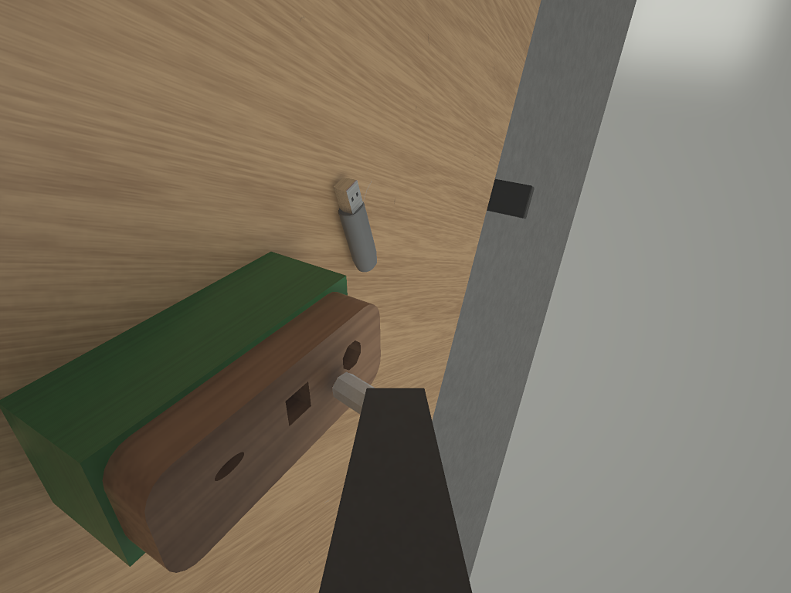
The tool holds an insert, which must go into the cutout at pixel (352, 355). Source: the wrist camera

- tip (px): (342,384)
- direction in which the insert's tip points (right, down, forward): [-0.73, -0.32, 0.61]
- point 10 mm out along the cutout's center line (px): (378,366)
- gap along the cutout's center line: 3 mm
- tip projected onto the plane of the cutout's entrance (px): (333,380)
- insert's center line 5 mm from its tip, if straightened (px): (355,390)
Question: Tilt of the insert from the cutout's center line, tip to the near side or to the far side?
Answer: far side
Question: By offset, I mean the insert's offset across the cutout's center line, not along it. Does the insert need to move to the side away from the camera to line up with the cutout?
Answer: Yes
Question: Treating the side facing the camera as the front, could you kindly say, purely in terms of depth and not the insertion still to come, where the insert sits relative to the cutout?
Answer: In front of it
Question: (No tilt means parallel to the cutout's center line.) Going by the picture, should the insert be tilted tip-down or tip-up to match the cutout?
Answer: tip-down
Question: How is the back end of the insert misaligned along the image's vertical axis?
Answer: Tilted down
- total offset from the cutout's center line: 10 mm
